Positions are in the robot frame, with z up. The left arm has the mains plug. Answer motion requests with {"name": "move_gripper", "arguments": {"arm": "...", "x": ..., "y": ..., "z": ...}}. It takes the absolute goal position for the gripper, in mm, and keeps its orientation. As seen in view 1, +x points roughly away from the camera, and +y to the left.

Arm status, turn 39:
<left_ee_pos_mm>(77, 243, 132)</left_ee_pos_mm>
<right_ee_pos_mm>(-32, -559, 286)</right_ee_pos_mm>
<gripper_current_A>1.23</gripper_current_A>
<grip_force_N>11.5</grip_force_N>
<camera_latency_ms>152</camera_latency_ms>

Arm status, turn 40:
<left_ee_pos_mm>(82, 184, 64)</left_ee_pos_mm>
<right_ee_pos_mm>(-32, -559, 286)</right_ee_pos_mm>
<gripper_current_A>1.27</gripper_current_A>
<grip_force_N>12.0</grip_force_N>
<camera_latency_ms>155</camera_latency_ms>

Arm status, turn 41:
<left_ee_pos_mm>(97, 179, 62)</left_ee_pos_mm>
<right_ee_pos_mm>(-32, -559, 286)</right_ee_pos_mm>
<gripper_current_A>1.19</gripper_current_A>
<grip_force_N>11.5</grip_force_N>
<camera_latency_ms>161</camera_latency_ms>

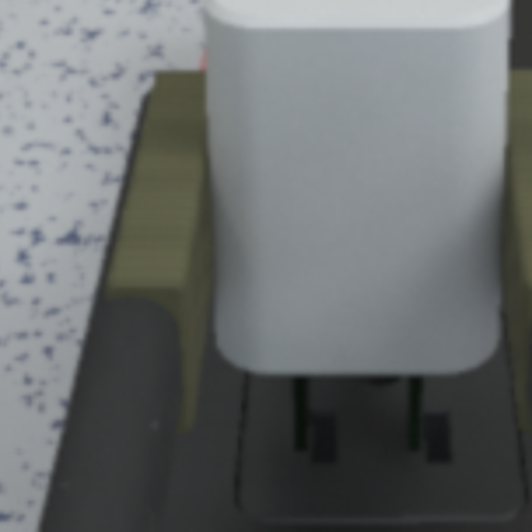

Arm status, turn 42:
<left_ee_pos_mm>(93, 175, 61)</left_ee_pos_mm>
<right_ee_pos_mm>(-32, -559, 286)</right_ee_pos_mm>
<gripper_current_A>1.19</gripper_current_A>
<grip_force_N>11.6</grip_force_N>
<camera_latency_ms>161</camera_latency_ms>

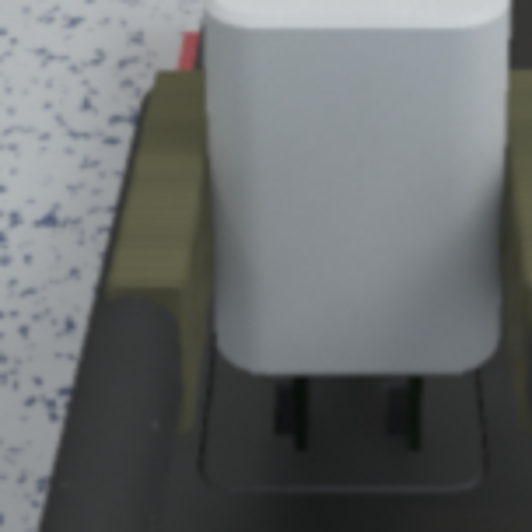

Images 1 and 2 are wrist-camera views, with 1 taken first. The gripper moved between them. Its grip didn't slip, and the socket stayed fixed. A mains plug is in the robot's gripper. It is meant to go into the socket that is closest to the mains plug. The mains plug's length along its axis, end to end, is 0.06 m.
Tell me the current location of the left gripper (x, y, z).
(93, 175, 61)
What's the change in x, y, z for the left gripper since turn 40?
(11, -9, -3)
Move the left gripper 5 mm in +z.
{"name": "move_gripper", "arguments": {"arm": "left", "x": 93, "y": 175, "z": 66}}
